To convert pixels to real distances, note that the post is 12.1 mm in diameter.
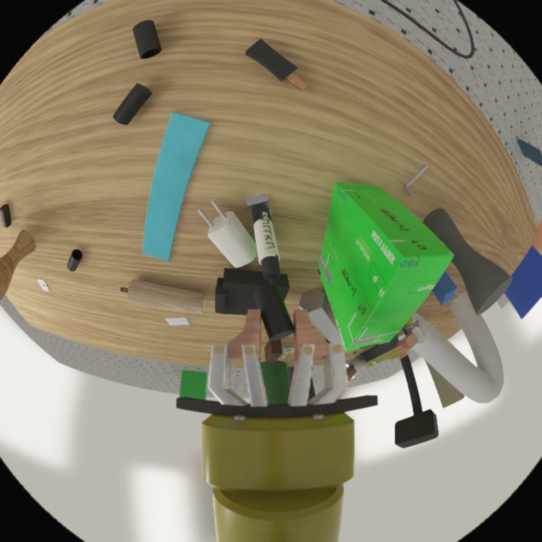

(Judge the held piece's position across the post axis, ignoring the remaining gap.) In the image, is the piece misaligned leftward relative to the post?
Yes

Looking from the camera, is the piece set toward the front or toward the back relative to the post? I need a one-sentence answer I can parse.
It is set toward the front.

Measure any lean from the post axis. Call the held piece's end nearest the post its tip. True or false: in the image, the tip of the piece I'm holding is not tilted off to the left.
False

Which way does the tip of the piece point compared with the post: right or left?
Left
